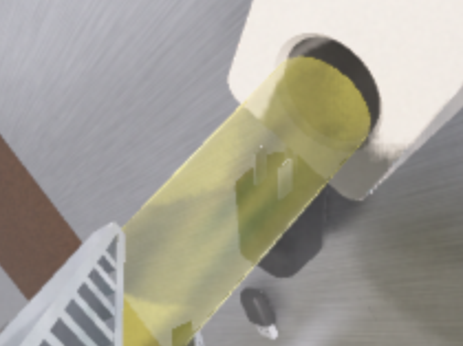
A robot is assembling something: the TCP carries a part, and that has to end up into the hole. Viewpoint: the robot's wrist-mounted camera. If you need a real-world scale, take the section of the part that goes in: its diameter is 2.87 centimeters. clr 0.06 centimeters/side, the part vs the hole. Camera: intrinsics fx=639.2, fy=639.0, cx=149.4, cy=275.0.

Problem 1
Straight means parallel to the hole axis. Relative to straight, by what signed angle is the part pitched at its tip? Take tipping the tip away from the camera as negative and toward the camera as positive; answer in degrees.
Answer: +4°
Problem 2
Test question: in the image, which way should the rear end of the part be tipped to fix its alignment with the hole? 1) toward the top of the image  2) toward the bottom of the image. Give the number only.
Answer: 1
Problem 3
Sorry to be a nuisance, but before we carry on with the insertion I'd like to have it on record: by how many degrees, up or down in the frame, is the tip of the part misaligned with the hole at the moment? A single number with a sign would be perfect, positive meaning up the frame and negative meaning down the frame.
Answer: +7°
